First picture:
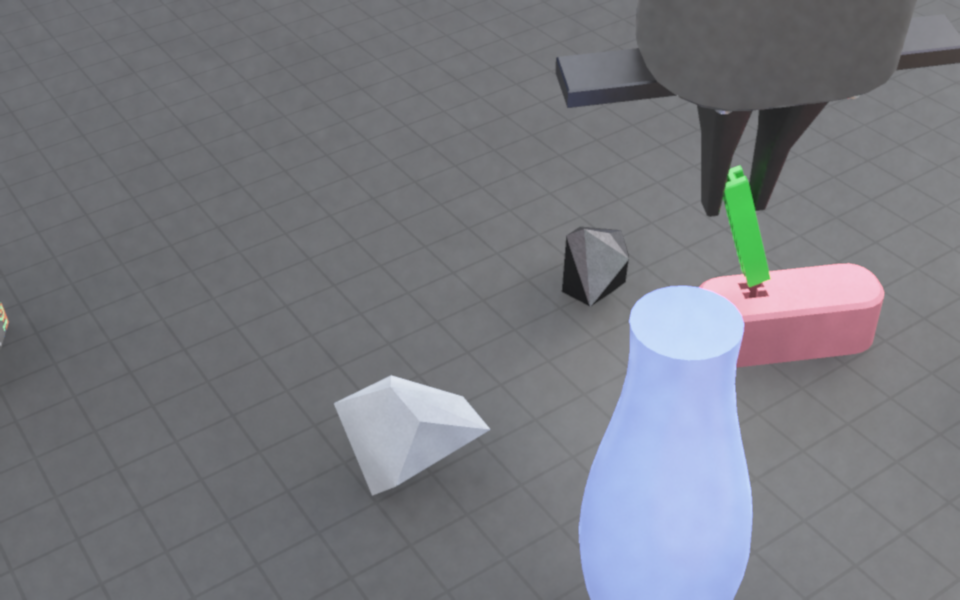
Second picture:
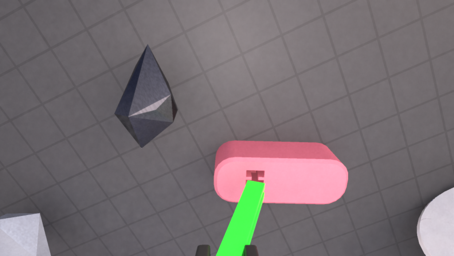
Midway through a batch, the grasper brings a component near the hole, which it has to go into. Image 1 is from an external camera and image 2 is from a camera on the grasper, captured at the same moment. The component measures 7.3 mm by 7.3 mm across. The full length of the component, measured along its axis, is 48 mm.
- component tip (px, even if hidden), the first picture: [756, 276]
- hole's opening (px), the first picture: [753, 289]
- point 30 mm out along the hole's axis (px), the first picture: [764, 215]
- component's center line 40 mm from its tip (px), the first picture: [736, 193]
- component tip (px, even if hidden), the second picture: [256, 188]
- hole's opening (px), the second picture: [254, 178]
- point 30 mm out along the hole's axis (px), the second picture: [263, 222]
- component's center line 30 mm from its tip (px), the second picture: [236, 243]
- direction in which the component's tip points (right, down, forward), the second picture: [0.31, -0.42, 0.85]
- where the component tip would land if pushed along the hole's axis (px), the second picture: [254, 180]
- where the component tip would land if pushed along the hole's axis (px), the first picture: [754, 291]

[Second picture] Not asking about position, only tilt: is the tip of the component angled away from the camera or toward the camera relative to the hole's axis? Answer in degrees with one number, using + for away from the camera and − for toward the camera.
-3

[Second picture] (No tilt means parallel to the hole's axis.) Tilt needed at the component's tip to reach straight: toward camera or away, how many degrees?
Away, 3°

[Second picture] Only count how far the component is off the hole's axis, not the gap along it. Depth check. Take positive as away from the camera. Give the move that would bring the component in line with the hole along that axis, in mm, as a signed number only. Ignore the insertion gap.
-0.8

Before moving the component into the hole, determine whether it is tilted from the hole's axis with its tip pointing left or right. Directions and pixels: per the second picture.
right

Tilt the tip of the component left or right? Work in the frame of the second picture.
Left
